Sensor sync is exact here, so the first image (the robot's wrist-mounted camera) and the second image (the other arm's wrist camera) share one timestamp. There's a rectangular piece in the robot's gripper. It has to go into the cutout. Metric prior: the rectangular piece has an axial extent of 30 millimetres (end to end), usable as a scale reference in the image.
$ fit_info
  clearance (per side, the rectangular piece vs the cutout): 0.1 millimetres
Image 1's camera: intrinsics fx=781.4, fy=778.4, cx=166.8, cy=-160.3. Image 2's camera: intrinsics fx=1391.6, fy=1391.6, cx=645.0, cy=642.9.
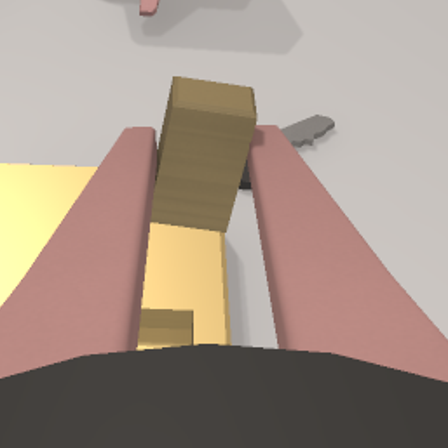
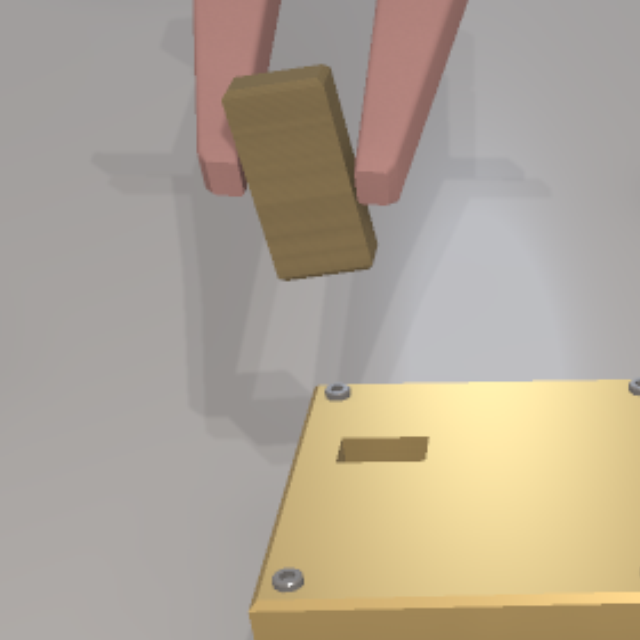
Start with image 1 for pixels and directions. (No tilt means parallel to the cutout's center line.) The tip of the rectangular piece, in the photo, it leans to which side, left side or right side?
left
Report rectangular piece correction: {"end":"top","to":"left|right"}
{"end":"top","to":"left"}
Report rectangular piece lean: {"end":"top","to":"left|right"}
{"end":"top","to":"right"}
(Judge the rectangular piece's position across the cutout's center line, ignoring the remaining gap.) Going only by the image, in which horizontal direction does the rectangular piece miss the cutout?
Rightward
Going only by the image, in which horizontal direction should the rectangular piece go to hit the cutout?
Leftward
